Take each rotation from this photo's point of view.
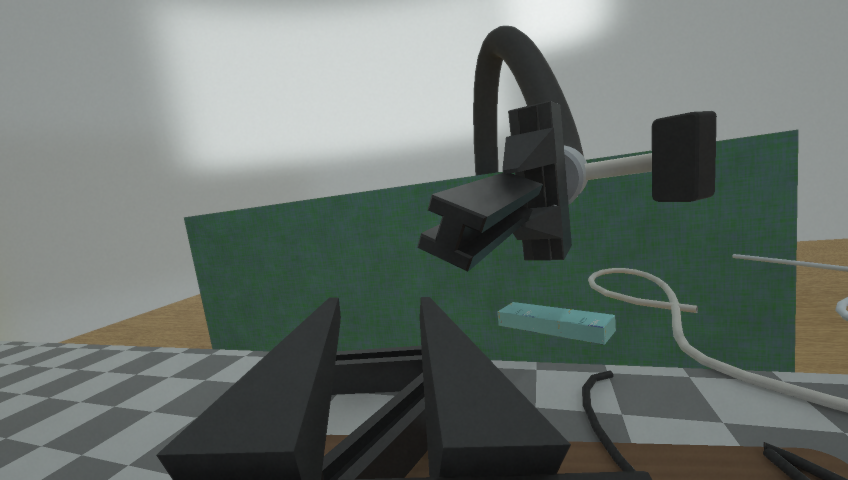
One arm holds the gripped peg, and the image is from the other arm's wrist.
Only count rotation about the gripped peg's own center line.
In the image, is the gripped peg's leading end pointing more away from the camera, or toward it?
toward

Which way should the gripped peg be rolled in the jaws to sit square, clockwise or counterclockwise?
counterclockwise
